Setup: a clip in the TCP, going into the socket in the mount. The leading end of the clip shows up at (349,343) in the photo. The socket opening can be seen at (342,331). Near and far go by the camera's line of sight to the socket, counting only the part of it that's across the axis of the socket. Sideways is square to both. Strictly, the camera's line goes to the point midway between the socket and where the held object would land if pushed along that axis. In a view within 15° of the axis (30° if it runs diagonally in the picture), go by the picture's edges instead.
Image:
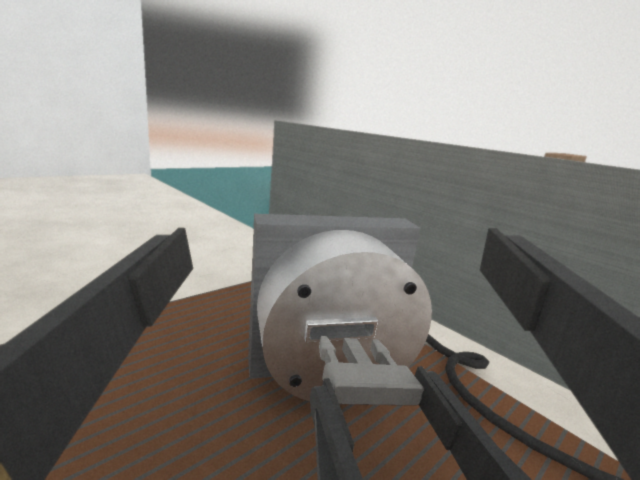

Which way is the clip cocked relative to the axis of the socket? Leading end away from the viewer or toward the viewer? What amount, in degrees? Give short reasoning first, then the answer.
If it were straight, the clip would be seen about 42° from end-on
It's seen about 32° from end-on
Its back end leans 42 - 32 = 10° toward the viewer, so its leading end points away from the viewer
Final answer: Away, 10°
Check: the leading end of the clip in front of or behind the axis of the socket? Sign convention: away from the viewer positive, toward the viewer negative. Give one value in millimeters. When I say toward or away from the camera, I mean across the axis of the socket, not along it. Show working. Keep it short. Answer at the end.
Leading end at (349,343), socket at (342,331)
Gap along the axis ≈ 9.5 mm
Pushed straight in, it lands at (343,331)
Its miss has a component of 0.4 px away from the viewer
Scale that way ≈ 1.57 px/mm
Offset = 0.4 / 1.57 = 0.3 mm
Final answer: 0.3
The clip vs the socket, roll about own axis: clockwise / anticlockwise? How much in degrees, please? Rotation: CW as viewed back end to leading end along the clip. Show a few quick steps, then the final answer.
Across its leading end, its midline runs from (319,341) to (377,345)
Matched to the socket, that would run from (319,344) to (378,342)
So it's rolled about 5° clockwise
Final answer: Clockwise, 5°
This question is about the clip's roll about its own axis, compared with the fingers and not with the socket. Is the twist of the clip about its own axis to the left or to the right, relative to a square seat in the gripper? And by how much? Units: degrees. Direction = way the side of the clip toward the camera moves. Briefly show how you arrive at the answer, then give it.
Across its leading end, its midline runs from (319,341) to (377,345)
Square in the fingers, that would run from (319,344) to (378,342)
So it's rolled about 6° to the right
Final answer: Right, 6°
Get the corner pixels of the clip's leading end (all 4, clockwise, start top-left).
(320,335), (378,339), (376,350), (318,347)
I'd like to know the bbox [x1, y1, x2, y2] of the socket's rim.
[309, 323, 374, 339]
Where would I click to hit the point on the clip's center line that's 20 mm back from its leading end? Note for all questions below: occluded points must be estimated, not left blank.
(362,366)
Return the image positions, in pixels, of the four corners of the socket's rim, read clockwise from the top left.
(310,327), (374,323), (372,335), (309,339)
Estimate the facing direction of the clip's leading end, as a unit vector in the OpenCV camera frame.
[-0.19, -0.20, 0.96]
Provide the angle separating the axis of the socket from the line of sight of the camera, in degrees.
40°
